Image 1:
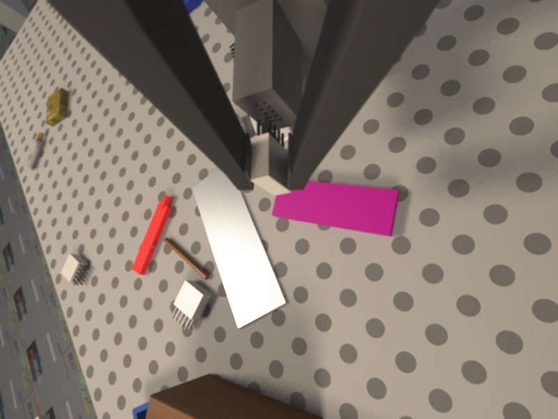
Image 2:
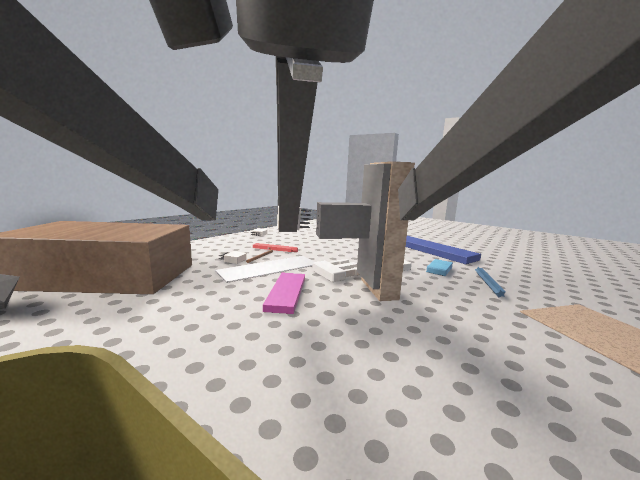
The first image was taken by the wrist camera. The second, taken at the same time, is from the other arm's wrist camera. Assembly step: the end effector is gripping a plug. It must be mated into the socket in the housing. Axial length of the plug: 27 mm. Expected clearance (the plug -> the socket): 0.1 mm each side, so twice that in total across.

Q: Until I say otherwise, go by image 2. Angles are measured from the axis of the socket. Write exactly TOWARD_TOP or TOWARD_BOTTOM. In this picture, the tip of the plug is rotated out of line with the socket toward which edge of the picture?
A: TOWARD_BOTTOM
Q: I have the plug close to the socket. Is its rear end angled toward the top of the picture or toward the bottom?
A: Top
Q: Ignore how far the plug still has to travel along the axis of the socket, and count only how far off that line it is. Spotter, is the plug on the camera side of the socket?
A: Yes
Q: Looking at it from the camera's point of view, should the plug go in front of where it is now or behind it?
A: behind
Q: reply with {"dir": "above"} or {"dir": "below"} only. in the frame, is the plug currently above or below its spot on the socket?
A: {"dir": "above"}
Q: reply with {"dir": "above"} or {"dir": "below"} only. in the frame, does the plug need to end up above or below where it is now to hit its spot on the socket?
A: {"dir": "below"}
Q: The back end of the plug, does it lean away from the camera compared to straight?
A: No
